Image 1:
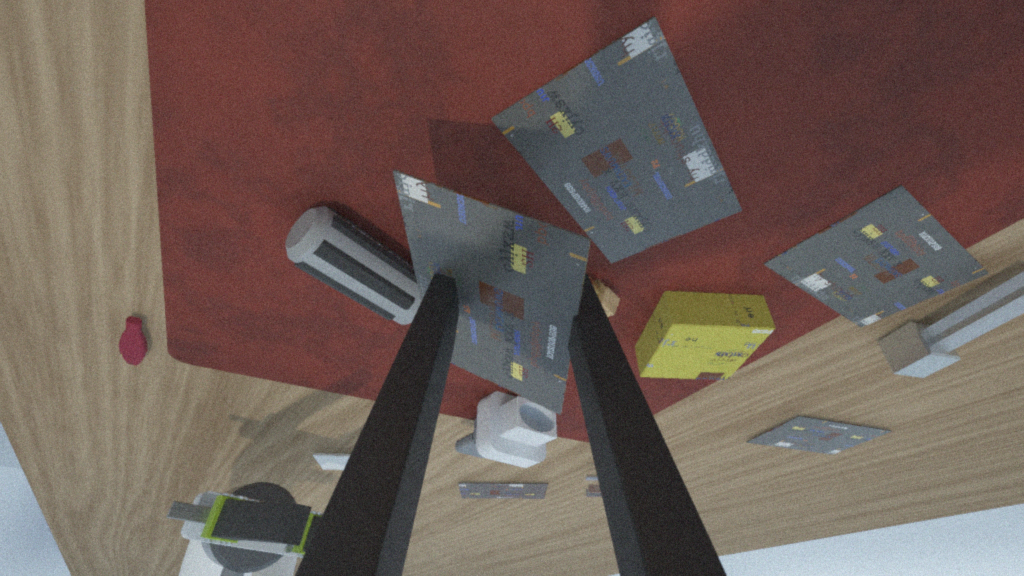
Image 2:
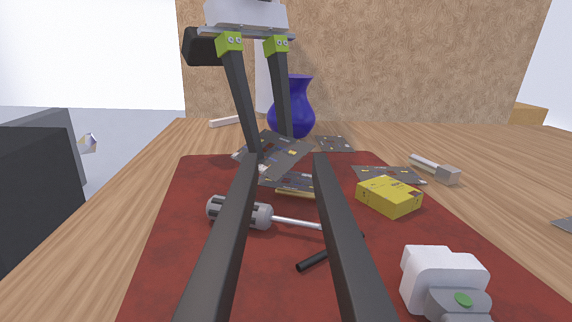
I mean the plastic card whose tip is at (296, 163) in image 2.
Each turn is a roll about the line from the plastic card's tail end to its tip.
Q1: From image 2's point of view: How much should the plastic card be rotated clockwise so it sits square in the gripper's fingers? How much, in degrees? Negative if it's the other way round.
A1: 28.0
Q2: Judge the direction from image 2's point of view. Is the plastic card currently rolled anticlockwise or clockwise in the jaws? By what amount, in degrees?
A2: anticlockwise, 28.0°
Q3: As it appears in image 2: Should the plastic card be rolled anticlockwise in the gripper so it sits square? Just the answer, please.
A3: no
